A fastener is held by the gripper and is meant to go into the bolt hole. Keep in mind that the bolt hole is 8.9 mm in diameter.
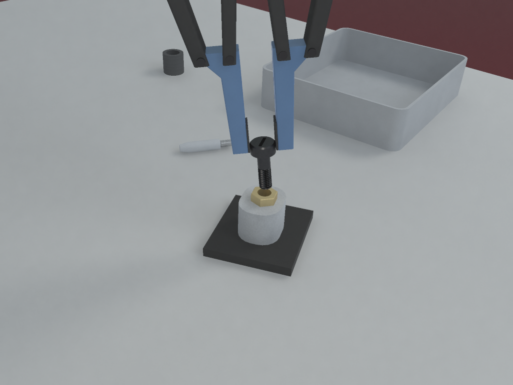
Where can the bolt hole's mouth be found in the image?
[264, 192]
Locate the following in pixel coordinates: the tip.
[265, 186]
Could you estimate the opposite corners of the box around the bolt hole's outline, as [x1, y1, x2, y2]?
[257, 188, 271, 196]
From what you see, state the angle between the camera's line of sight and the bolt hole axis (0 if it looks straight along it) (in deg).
56 deg
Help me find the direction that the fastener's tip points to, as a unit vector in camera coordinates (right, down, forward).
[0.07, 0.82, 0.57]
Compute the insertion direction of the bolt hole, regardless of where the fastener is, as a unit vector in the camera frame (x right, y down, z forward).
[-0.04, 0.83, 0.56]
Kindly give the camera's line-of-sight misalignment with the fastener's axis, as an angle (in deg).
56 deg
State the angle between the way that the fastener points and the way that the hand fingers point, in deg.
0 deg
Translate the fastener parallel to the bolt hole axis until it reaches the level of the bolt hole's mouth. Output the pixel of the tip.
[265, 196]
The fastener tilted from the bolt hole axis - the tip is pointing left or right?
Right
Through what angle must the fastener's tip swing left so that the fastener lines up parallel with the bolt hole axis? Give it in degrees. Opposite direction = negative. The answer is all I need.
6
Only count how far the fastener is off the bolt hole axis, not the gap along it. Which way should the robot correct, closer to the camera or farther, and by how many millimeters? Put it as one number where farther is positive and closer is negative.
+4.9 mm
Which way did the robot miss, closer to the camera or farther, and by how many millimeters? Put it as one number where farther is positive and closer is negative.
-4.9 mm
